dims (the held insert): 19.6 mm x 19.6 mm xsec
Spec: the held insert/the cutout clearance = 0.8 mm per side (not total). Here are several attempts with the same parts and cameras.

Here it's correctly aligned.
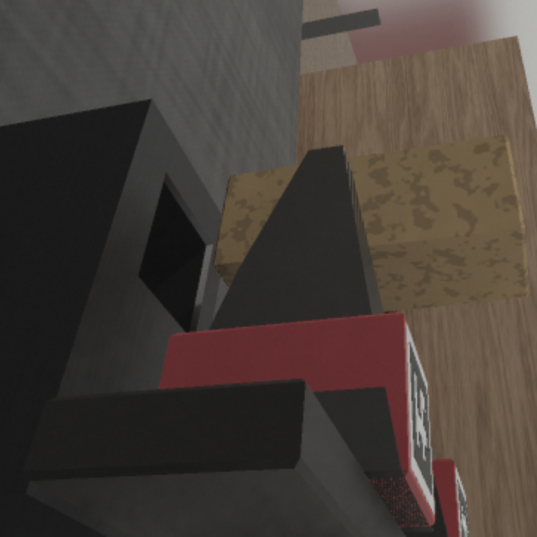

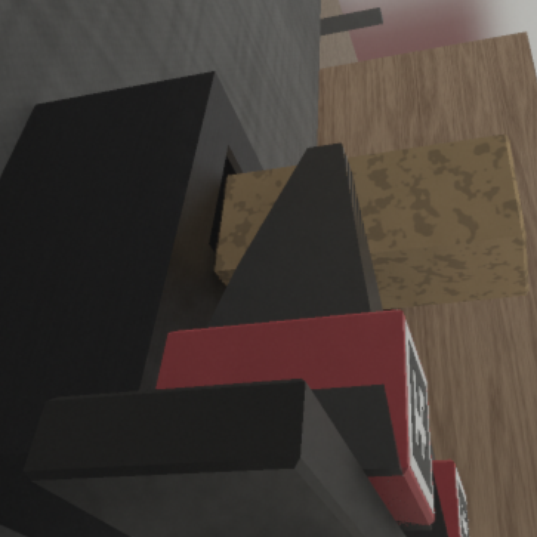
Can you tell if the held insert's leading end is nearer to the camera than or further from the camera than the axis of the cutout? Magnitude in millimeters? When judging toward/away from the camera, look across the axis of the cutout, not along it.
Nearer, 3.1 mm
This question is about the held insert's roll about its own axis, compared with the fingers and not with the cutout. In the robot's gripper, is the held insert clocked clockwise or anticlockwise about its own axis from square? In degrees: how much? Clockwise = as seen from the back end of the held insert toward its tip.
Anticlockwise, 5°
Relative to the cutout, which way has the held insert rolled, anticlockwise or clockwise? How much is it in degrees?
Anticlockwise, 5°
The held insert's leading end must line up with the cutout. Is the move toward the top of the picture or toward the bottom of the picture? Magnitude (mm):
Up, 3.6 mm
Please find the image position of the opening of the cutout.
x=241, y=230

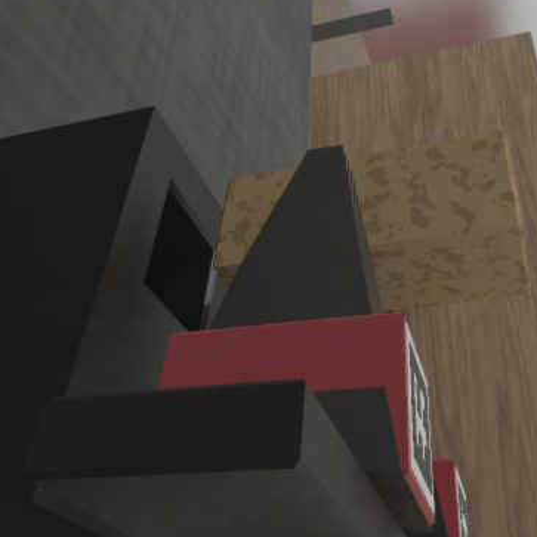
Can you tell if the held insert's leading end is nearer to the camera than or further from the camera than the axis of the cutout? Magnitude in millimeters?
Further, 0.2 mm
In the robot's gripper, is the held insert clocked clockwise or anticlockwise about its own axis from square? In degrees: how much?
0°
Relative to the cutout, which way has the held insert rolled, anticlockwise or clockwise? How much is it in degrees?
0°
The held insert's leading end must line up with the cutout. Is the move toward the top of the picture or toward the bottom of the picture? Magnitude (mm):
Down, 0.5 mm
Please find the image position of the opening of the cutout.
x=186, y=263

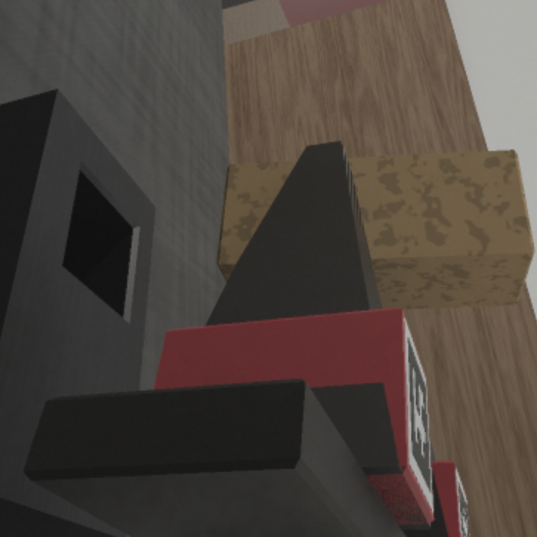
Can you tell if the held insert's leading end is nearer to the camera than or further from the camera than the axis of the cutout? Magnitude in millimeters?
Nearer, 3.5 mm
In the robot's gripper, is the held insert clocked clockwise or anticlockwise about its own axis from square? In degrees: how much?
Anticlockwise, 7°
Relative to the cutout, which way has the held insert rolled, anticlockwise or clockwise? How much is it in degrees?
Anticlockwise, 3°
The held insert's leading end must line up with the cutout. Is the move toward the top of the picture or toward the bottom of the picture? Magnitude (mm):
Up, 4.8 mm
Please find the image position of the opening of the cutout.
x=105, y=243

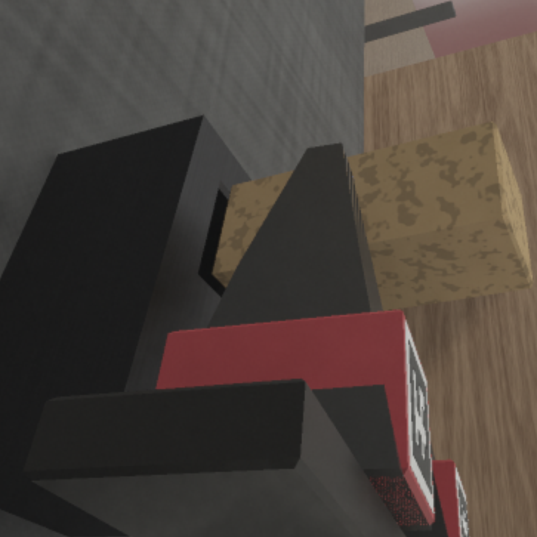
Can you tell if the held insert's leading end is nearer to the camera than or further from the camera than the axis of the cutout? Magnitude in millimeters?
Nearer, 10.6 mm
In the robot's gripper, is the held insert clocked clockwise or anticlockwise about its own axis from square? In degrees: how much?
0°
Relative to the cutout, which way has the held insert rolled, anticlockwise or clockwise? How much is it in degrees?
0°
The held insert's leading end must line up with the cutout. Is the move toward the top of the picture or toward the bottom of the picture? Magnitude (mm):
Up, 0.6 mm
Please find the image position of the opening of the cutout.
x=237, y=256
